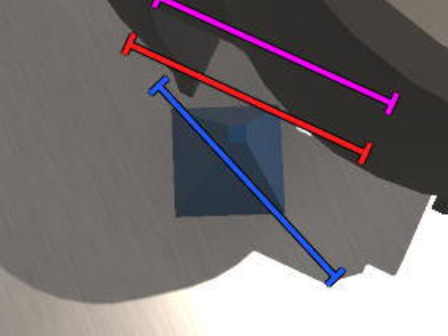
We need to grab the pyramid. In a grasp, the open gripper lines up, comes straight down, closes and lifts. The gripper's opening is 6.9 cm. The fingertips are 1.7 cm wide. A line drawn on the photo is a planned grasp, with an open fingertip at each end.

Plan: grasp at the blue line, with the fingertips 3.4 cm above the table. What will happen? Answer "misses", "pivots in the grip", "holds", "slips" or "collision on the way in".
holds
